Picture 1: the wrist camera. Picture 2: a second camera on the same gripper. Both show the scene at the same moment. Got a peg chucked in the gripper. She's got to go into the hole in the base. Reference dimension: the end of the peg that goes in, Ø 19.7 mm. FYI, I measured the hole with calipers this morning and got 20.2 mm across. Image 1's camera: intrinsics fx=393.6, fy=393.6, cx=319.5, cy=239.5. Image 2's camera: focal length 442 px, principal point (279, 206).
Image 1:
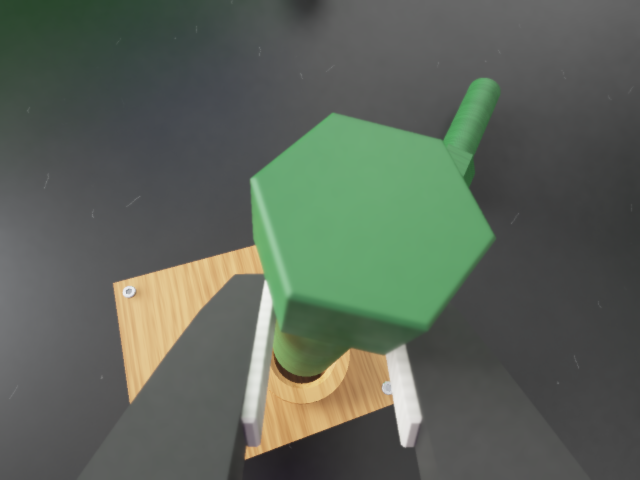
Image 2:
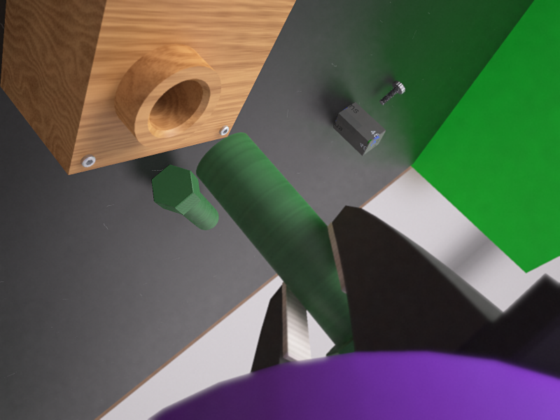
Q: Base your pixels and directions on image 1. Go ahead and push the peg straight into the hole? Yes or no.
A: No. Swing the peg's rear end 2.7 degrees left, pivoting on its tip. Then guide it straight in.
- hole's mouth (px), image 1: (302, 352)
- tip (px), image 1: (306, 341)
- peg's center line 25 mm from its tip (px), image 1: (316, 321)
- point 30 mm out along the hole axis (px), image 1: (307, 336)
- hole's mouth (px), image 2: (180, 109)
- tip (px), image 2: (222, 156)
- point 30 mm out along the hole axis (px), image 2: (240, 175)
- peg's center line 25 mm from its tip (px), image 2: (275, 217)
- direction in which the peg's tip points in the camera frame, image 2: [-0.63, -0.74, 0.23]
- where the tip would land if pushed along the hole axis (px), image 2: (180, 109)
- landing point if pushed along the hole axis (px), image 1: (302, 352)
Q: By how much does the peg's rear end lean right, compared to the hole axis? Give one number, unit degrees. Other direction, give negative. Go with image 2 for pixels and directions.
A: -2.0
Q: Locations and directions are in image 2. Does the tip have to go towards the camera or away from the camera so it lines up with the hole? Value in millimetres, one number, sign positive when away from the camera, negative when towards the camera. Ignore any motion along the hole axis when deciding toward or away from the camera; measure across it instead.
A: -0.1
